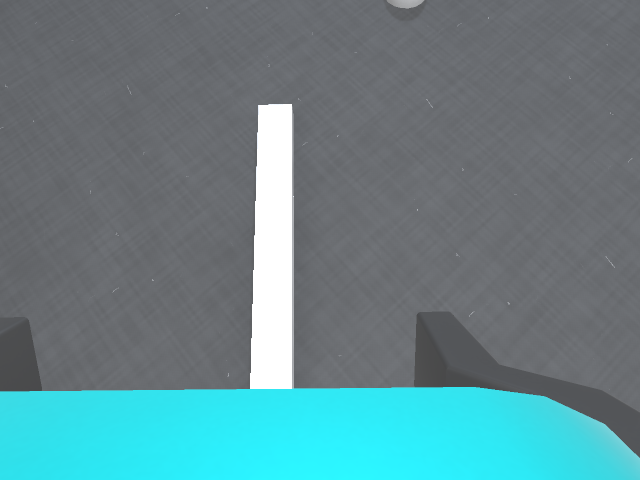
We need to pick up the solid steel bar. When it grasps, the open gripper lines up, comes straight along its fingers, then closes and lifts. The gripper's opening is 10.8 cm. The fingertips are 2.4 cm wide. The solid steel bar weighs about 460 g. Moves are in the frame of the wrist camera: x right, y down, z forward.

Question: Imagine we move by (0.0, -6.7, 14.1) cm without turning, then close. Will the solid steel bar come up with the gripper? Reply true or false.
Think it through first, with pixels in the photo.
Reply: Open fingertips: (193, 187) and (361, 184)
Their height above the table: 1.4 cm
Way in: clear.
The fingers overlap it by 0.6 cm from their tips.
Width at the pads: 2.2 cm
Once gripped, the pads press on it head-on.
Weight: about 460 g
Center of mass: (274, 237)
The pads can hold that.
Answer: true

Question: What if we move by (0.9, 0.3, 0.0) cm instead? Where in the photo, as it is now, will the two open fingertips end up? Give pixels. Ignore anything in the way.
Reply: (66, 367) and (446, 363)

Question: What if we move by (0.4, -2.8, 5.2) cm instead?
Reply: (136, 250) and (395, 246)

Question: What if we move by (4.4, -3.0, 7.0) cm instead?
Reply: (238, 245) and (473, 242)
